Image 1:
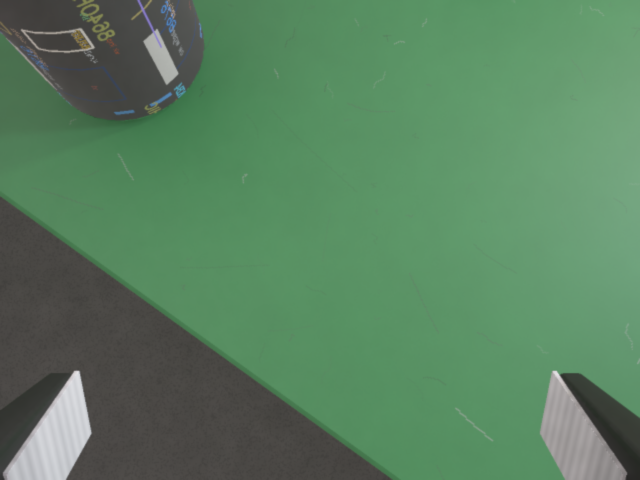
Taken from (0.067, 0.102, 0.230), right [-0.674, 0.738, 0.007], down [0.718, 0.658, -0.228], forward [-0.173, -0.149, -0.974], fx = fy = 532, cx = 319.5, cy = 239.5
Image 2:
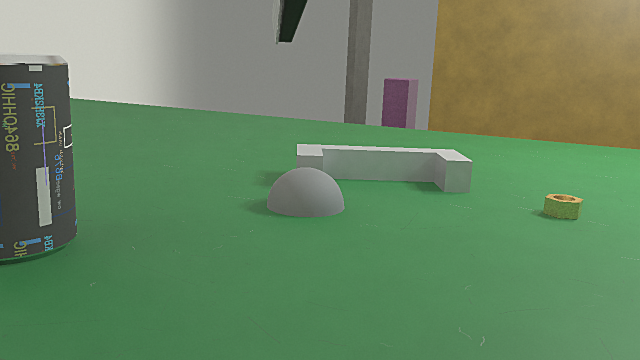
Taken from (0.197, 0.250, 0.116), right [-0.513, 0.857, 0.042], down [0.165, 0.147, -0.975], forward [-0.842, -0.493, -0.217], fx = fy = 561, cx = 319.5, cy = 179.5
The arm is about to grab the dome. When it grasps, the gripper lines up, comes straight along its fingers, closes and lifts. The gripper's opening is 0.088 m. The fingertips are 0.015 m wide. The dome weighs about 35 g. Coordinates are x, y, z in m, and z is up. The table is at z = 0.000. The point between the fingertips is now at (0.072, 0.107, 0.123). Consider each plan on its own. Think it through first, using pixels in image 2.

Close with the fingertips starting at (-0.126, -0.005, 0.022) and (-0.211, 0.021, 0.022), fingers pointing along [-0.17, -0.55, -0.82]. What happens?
Open fingertips: (244, 181) and (330, 169)
Their height above the table: 0.022 m
Way in: clear.
The fingers overlap it by 0.016 m from their tips.
They meet a corner or a slope.
That's too steep for friction to hold.
Answer: It slips out of the fingers as they lift.

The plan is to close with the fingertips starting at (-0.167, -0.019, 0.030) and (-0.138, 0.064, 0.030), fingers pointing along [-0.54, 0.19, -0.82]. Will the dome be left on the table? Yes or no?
Open fingertips: (262, 160) and (332, 181)
Their height above the table: 0.030 m
Way in: clear.
Between the pads: nothing. They close 0.002 m short of it.
Answer: Yes
